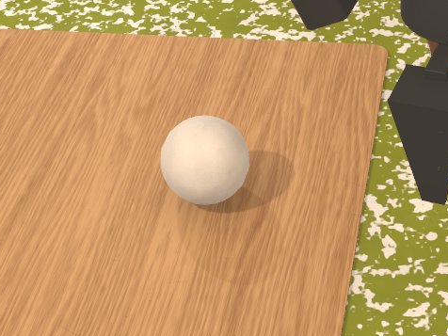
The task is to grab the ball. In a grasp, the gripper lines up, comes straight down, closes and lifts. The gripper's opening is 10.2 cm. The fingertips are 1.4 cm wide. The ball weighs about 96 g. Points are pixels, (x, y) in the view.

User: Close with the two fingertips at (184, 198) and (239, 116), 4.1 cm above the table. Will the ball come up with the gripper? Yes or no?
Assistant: Yes
